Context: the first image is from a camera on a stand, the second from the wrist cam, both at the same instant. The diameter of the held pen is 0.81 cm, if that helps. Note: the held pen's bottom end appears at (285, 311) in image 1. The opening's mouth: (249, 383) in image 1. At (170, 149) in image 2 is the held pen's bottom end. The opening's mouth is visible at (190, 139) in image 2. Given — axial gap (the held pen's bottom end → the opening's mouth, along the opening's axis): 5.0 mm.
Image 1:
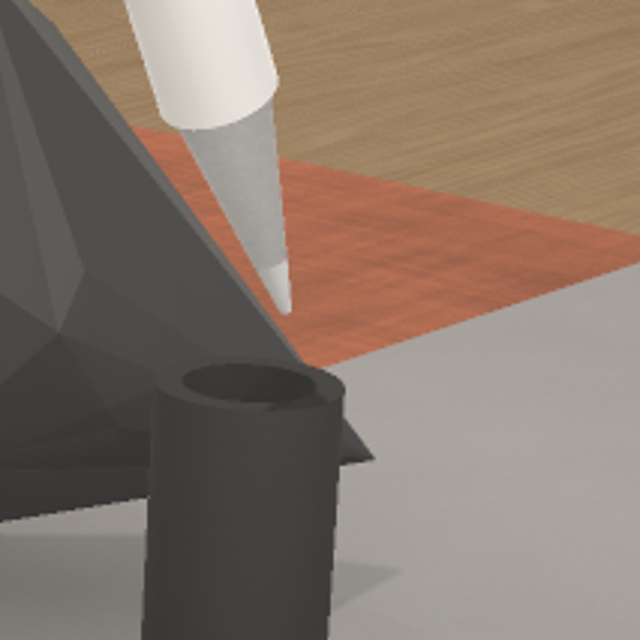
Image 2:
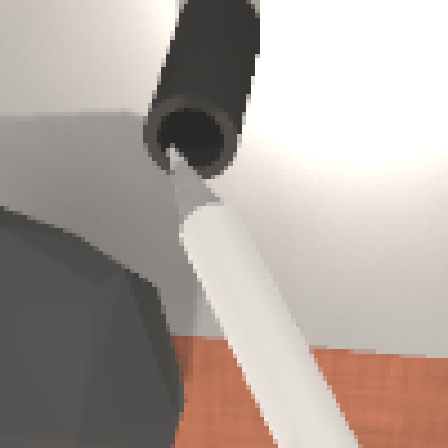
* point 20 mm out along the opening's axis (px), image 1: (266, 96)
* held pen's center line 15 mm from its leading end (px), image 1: (229, 129)
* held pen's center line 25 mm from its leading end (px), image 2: (228, 265)
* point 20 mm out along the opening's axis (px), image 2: (168, 222)
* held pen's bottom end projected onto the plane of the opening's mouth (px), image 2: (176, 129)
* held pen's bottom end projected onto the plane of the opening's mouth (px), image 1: (281, 381)
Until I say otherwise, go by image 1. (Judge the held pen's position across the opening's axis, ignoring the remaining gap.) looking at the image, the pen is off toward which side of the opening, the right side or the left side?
the right side
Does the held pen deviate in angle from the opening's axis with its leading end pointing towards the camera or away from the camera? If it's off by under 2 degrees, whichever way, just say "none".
away
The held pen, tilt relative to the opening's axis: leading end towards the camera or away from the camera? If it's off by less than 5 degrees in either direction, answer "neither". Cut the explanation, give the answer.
away
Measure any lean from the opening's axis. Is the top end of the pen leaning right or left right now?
Left
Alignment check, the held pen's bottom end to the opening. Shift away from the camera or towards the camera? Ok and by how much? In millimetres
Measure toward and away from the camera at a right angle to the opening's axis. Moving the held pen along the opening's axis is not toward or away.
0.8 mm towards
